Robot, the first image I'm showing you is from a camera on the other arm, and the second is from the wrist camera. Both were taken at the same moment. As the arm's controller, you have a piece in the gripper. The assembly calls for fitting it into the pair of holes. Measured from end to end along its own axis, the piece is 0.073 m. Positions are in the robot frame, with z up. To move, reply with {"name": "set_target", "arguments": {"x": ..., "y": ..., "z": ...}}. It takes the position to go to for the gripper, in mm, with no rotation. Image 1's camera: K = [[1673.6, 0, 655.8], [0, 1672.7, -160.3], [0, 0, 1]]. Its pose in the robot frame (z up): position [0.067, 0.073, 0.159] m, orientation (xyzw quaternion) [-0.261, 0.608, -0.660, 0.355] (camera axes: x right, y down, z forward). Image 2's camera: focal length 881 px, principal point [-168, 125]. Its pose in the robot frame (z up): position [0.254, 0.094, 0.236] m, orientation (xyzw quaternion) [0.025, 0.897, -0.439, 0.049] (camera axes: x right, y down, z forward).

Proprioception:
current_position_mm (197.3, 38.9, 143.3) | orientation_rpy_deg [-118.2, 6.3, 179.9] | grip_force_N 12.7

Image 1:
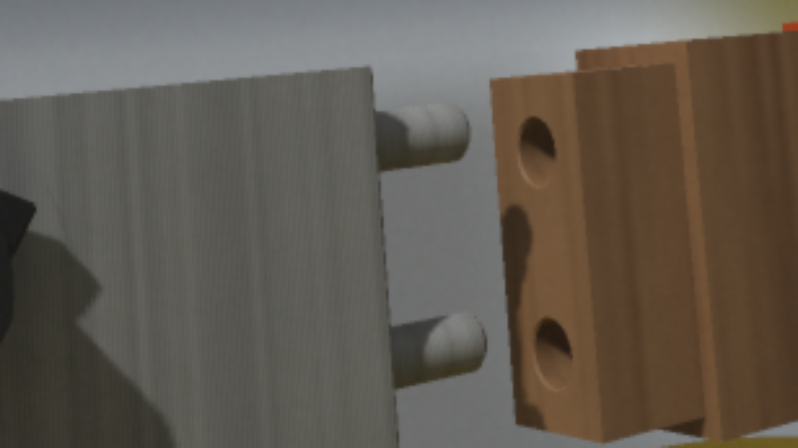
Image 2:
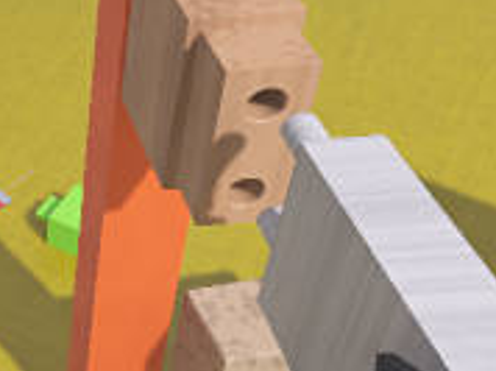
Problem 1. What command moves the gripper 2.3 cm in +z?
{"name": "set_target", "arguments": {"x": 197.3, "y": 38.9, "z": 166.3}}
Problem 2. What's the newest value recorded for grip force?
12.7 N
